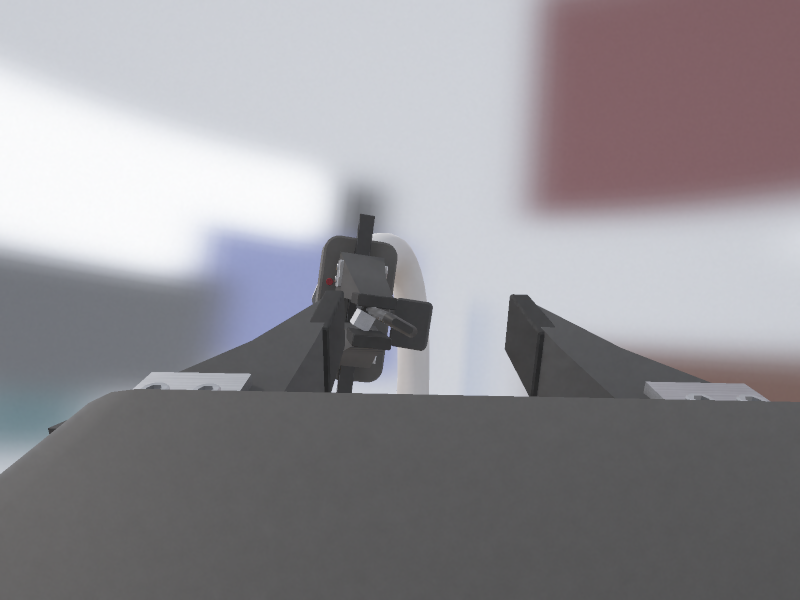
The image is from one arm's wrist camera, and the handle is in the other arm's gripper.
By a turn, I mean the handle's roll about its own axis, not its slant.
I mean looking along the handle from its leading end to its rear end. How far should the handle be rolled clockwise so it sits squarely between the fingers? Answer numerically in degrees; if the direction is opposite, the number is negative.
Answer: -23
